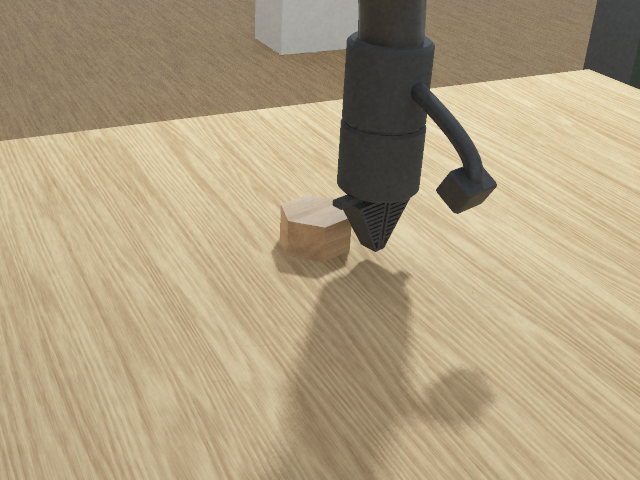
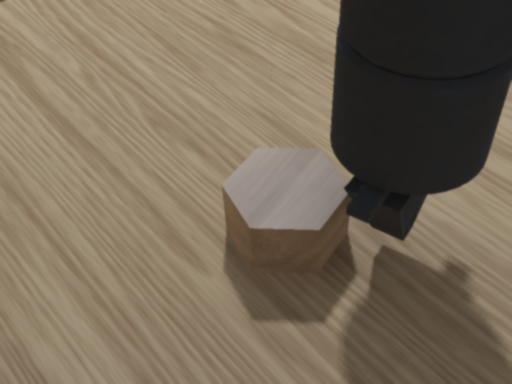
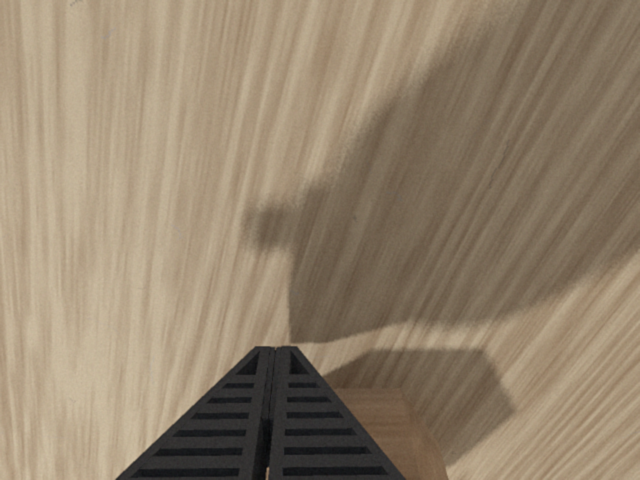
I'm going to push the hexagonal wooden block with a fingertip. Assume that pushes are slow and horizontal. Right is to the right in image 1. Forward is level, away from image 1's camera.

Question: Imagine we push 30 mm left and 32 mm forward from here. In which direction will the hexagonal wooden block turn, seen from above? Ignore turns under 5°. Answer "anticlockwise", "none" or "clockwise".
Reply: anticlockwise
